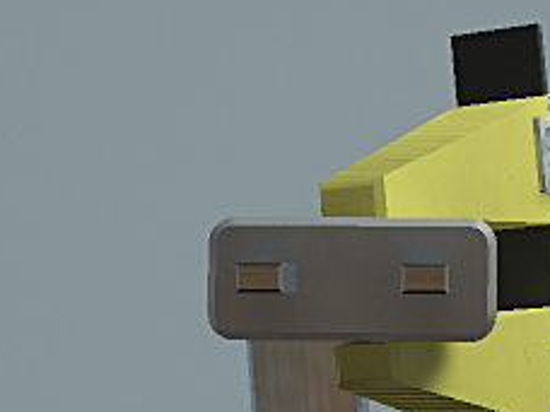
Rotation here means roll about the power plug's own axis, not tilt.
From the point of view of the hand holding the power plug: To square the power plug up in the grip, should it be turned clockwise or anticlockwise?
Clockwise

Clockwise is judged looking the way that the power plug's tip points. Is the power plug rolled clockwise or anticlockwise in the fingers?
Anticlockwise

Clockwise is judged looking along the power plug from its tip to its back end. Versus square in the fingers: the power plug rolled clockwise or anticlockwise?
Clockwise

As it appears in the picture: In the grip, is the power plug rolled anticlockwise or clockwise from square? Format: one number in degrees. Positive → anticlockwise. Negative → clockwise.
-5.8
